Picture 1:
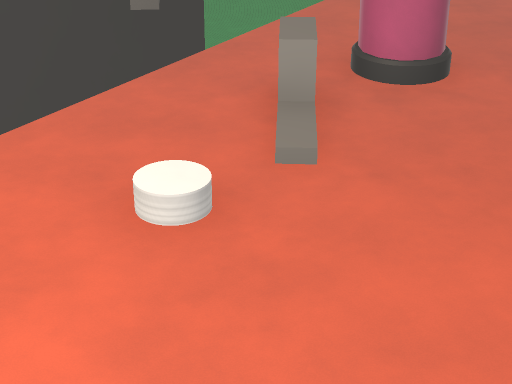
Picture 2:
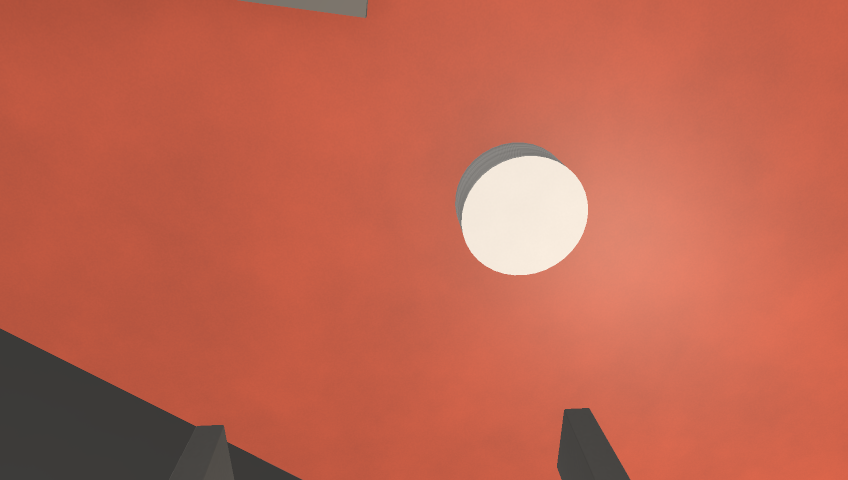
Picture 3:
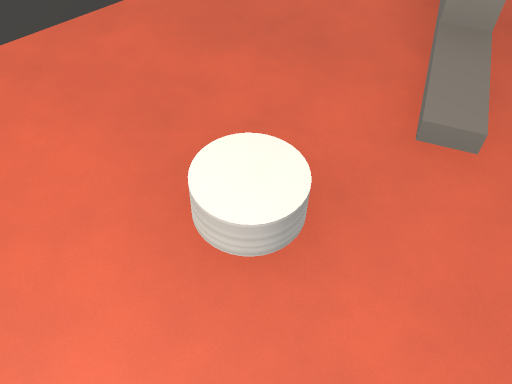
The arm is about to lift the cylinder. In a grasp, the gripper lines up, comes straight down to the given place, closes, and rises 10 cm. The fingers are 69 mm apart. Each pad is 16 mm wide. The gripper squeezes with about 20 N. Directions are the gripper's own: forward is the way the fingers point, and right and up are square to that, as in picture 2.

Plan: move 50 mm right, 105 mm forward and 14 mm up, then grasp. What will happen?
It's held firmly, and lifts cleanly.
